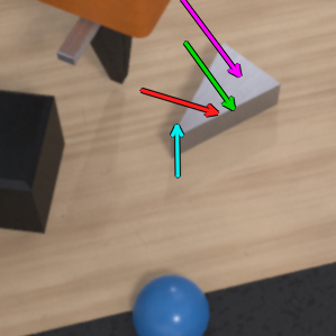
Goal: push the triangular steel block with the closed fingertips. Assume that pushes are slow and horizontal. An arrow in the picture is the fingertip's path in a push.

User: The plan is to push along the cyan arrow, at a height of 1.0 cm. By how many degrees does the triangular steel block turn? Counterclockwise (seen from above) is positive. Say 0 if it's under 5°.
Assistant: -24

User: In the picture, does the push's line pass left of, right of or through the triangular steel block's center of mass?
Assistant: Left of it

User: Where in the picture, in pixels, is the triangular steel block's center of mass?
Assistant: (225, 97)

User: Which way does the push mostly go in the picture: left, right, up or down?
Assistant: up

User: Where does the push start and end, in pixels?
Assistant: From (177, 175) to (176, 126)
